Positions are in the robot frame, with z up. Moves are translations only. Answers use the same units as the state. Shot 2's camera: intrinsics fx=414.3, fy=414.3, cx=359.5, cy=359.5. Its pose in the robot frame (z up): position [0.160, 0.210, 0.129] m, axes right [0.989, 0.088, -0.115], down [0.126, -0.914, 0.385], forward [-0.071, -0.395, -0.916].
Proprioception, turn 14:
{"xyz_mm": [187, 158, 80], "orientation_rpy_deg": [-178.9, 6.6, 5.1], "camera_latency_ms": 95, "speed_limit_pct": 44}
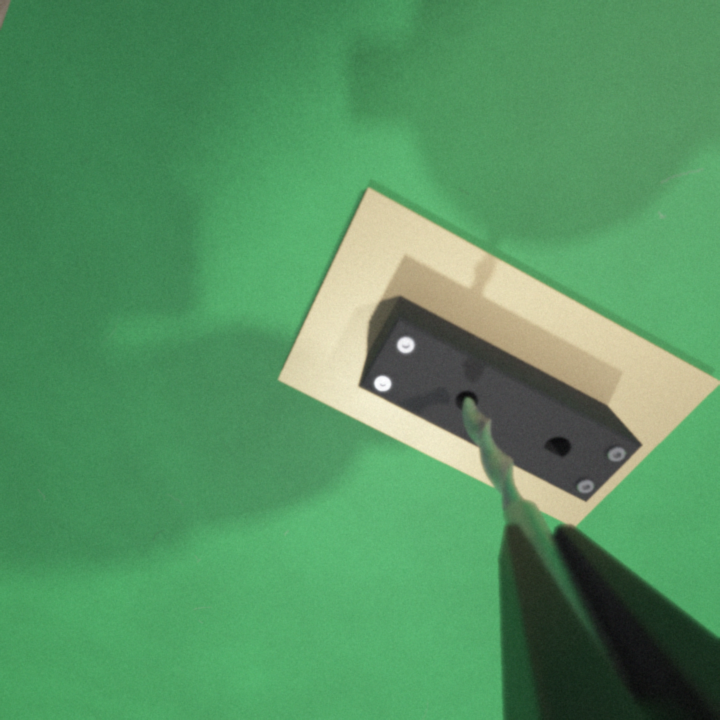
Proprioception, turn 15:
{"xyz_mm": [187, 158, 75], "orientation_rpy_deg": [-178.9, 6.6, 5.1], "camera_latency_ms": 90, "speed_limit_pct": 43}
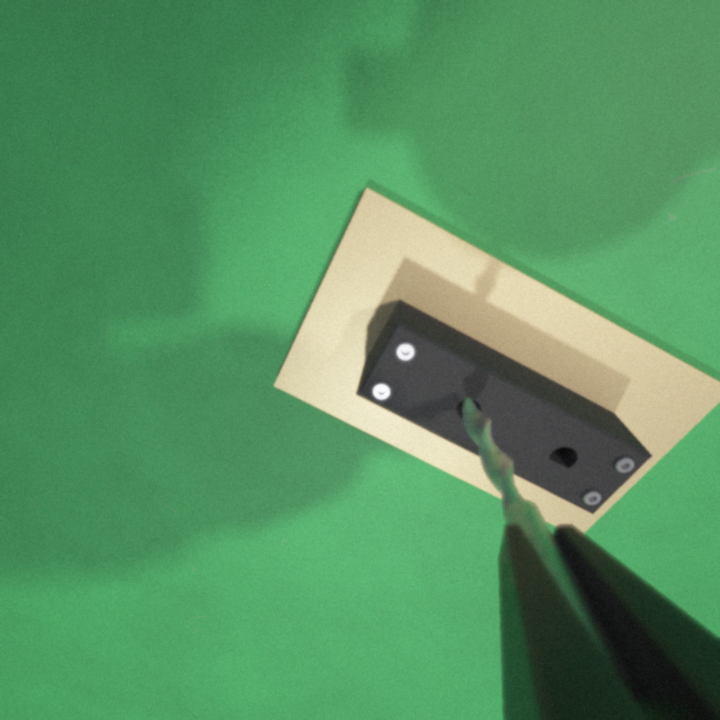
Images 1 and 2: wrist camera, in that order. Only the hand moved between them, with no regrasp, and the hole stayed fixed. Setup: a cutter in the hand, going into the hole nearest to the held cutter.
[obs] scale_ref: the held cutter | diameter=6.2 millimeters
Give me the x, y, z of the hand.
[187, 158, 75]
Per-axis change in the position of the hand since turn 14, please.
[0, 0, -5]
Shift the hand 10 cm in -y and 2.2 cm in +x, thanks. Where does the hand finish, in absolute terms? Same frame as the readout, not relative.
[209, 58, 75]
